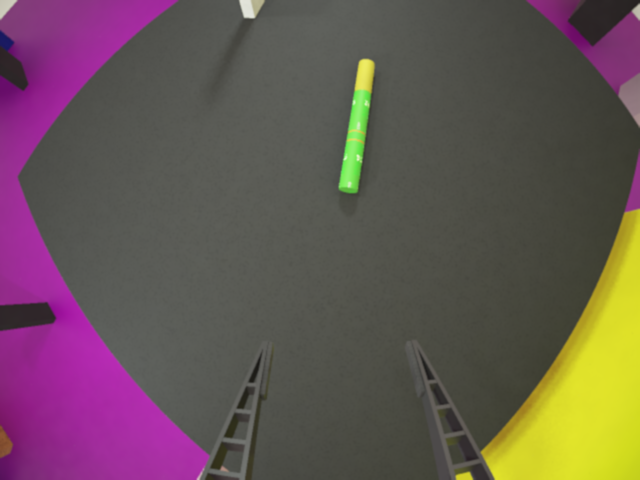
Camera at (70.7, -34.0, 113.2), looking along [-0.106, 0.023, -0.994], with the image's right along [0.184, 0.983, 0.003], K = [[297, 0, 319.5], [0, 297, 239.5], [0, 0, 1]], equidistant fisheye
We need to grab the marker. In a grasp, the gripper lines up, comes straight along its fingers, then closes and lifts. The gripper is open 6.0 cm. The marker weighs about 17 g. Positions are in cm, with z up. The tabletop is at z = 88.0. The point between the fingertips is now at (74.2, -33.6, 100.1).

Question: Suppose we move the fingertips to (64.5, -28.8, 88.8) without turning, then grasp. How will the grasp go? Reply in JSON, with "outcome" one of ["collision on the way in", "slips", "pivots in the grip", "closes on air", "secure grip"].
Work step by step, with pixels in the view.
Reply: Open fingertips: (330, 187) and (398, 189)
Their height above the table: 0.8 cm
Way in: clear.
The fingers overlap it by 0.6 cm from their tips.
Width at the pads: 1.5 cm
Once gripped, the pads press on it head-on.
Weight: about 17 g
Center of mass: (358, 119)
The pads can hold that.
Answer: {"outcome": "secure grip"}
